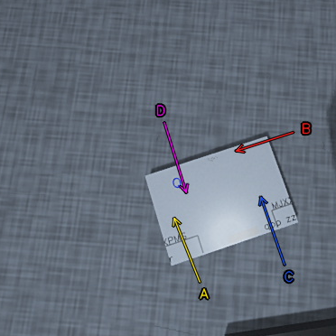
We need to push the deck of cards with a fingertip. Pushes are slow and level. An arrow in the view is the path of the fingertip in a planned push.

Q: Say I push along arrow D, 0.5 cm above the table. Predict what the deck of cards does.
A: It slides, and turns counterclockwise by about 20° (seen from above).
